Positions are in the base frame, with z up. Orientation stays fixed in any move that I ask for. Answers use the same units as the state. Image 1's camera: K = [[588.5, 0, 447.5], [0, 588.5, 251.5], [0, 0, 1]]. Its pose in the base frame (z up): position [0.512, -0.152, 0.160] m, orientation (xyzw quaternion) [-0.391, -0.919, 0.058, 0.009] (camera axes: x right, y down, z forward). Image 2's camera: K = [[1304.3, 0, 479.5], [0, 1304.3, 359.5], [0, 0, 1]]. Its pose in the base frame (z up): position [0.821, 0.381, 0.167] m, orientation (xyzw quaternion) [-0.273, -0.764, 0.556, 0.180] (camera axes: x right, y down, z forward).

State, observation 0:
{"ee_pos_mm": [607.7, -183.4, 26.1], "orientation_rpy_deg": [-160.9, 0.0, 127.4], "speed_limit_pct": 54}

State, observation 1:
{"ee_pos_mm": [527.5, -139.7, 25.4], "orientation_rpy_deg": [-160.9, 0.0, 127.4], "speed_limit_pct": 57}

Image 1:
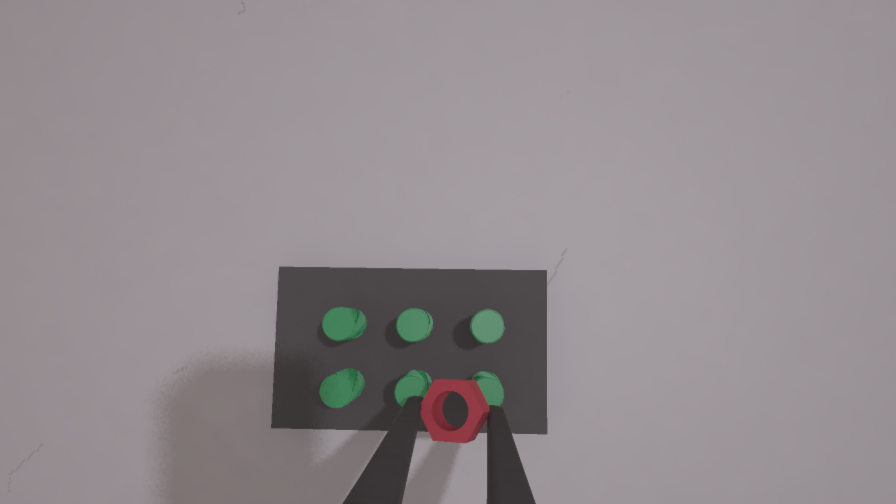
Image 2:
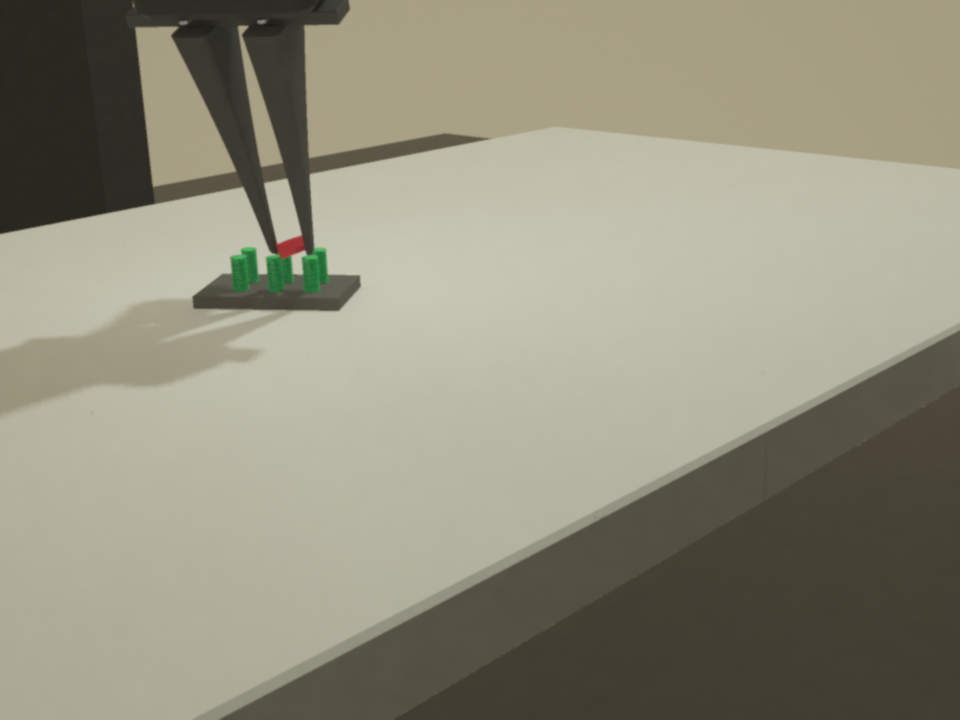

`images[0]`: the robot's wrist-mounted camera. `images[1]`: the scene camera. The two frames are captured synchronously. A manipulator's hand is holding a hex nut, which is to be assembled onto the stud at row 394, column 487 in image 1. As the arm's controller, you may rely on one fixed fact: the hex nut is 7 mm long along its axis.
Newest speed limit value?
57%
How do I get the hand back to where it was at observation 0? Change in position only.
[80.2, -43.7, 0.7]
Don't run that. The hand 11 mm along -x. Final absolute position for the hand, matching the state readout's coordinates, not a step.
[516.5, -139.7, 25.4]
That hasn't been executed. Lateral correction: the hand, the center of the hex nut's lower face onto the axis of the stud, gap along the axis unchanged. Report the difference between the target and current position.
[-6.4, 2.4, 0.0]
